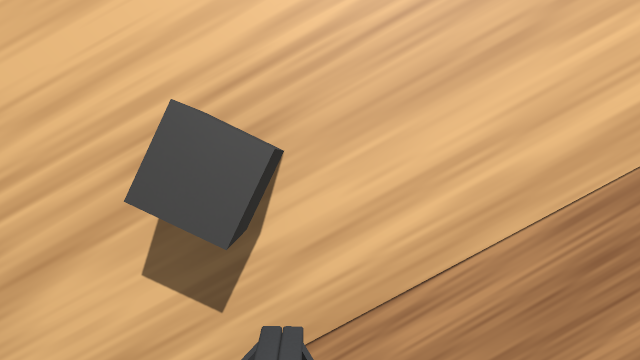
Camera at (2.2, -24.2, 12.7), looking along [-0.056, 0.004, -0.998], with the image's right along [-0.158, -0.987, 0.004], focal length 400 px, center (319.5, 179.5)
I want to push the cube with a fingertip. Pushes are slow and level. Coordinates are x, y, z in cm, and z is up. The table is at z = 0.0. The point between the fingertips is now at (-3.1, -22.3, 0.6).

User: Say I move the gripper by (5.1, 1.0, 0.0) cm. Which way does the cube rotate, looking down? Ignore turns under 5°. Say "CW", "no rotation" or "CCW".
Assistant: no rotation

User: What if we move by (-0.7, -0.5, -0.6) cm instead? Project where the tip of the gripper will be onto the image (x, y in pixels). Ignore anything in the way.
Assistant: (302, 348)
